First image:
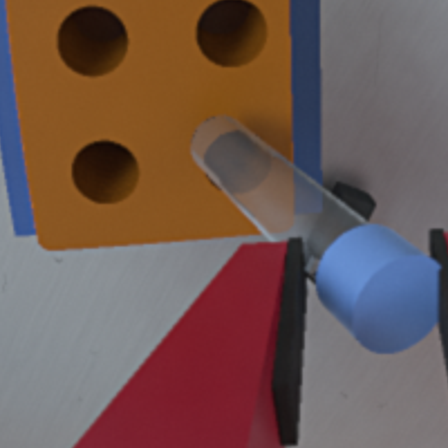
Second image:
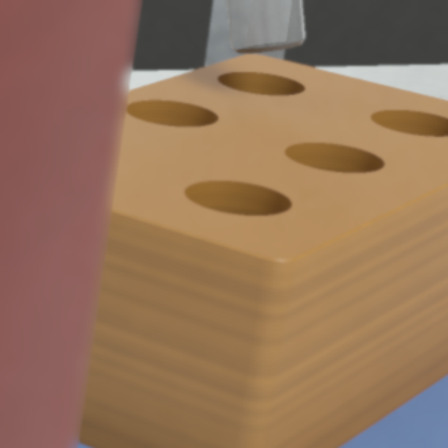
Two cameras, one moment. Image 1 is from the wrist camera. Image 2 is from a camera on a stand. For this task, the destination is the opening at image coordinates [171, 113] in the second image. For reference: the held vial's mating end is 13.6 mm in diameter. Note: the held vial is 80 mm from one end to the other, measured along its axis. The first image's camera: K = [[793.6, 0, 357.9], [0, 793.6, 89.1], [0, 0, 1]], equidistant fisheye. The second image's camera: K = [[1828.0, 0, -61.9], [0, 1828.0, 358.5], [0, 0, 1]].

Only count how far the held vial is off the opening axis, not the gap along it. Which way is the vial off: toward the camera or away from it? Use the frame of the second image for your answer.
Away from the camera, 18 mm.
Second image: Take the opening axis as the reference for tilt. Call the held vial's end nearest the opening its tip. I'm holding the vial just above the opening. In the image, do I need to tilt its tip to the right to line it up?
No
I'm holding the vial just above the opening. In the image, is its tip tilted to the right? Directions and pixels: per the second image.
Yes
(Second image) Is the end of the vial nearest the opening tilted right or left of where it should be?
right
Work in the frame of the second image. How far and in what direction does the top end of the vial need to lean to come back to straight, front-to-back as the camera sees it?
5.9° toward the camera
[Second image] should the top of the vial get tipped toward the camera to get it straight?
yes
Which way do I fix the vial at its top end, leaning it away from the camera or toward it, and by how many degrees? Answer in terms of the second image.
Toward the camera, 5.9°
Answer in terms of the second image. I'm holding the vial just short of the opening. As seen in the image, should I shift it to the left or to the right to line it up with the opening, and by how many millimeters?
To the left, 16 mm
